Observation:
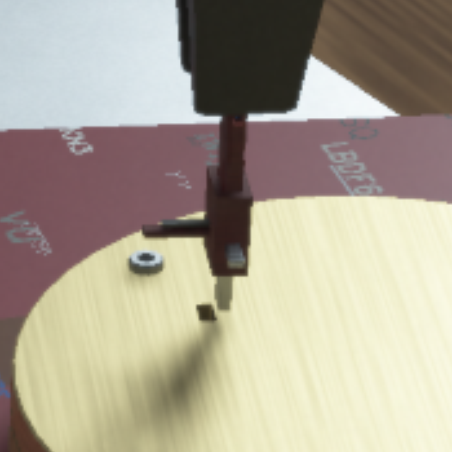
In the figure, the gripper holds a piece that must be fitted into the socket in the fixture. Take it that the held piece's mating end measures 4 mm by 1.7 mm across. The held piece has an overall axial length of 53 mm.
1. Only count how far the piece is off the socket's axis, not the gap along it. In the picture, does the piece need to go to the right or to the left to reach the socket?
It needs to go to the left.
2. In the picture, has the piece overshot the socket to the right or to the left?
It has overshot to the right.
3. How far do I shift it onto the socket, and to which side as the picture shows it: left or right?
2.1 mm to the left
